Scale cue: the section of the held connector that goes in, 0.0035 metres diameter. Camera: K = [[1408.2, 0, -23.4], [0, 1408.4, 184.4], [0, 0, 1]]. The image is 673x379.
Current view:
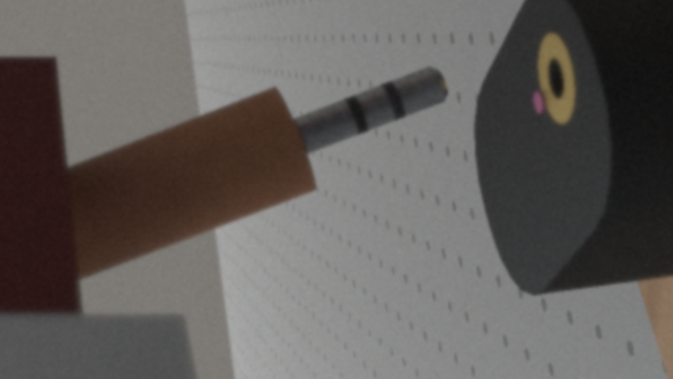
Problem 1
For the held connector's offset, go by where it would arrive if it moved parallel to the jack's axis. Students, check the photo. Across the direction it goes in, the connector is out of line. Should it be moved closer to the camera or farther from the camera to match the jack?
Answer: Closer
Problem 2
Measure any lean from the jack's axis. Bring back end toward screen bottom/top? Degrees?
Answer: Toward screen top, 13°
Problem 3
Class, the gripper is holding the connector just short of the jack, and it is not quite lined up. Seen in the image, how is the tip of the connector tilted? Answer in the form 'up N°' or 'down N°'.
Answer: up 13°
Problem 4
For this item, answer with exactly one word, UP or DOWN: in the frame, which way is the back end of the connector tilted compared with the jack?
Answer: DOWN
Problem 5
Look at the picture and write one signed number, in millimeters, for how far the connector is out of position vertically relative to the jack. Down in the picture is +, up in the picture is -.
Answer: -1.2 mm
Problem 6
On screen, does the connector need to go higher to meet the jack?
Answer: No
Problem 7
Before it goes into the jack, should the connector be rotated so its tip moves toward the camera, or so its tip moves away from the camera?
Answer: It should be rotated so its tip moves away from the camera.
